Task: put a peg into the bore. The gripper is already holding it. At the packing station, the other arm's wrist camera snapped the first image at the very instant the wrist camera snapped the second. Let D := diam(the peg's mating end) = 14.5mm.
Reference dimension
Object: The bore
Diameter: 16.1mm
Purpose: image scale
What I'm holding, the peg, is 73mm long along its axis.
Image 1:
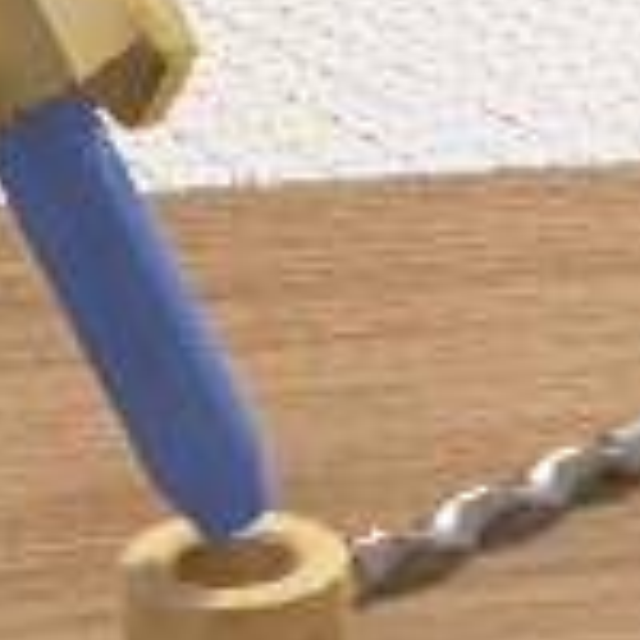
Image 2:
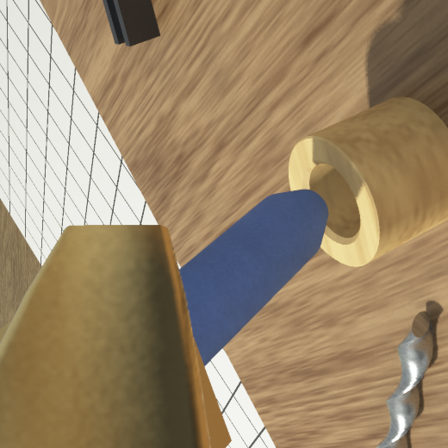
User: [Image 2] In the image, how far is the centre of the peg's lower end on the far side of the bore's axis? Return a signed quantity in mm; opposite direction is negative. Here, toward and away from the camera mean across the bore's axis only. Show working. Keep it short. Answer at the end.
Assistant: Image 2: leading end at (308, 209), bore at (330, 203)
Image 1: leading end at (238, 523), bore at (233, 556)
Let g be the gap along the axis, d the offset away from image 2's camera, and s the offset downward in image 2
s ≈ -0.8 mm
In image 2 it looks 4.4 mm out along the axis: 0.86 g + 0.52 d = 4.4
In image 1 it looks 0.7 mm across the axis (right is positive): 1.0 d - 0.07 s = 0.7
Solving: g = 4.7 mm, d = 0.6 mm
So: 0.6
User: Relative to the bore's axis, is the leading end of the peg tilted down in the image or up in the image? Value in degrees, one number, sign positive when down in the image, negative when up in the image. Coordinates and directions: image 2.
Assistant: -10
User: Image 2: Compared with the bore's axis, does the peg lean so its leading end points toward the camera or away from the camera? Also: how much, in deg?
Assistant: Away, 24°
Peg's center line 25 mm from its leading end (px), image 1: (146, 342)
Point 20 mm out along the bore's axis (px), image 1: (228, 404)
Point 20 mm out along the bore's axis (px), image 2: (249, 243)
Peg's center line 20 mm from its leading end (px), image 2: (259, 254)
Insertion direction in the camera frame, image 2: [0.80, -0.41, 0.44]
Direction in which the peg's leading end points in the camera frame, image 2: [0.48, -0.45, 0.75]
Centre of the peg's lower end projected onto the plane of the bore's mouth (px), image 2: (327, 200)
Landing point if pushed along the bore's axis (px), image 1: (239, 558)
